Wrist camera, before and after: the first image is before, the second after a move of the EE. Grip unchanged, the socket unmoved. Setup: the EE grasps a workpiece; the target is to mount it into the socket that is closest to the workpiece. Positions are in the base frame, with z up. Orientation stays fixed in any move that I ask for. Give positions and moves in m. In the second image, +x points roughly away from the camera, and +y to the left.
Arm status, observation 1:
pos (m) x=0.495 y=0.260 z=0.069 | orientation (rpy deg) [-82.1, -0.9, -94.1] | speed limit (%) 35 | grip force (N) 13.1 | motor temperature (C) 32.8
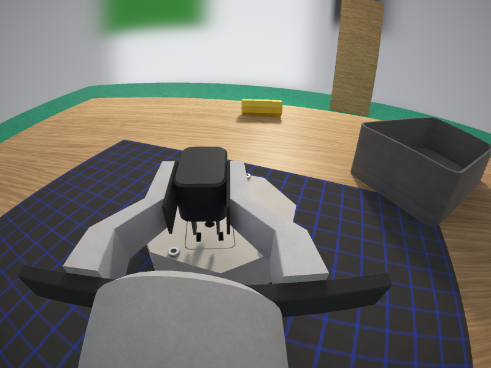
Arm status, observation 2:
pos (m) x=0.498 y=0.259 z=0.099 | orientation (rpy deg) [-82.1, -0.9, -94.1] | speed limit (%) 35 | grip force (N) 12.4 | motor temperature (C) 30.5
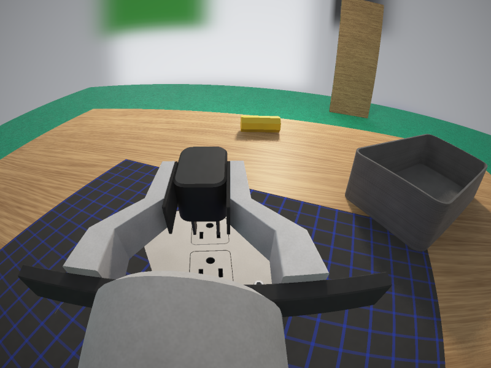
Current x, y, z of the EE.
x=0.498 y=0.259 z=0.099
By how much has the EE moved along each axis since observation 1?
x=0.003 y=-0.001 z=0.030
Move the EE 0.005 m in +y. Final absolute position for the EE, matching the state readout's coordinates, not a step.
x=0.498 y=0.264 z=0.099
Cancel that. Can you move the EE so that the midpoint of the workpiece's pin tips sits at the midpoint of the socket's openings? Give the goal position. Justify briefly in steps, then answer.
Now at x=0.498 y=0.259 z=0.099
Move by x=0.000 y=0.000 z=-0.037
x: 0.498 + 0.000 = 0.498
y: 0.259 + 0.000 = 0.259
z: 0.099 - 0.037 = 0.062
Final answer: x=0.498 y=0.259 z=0.062
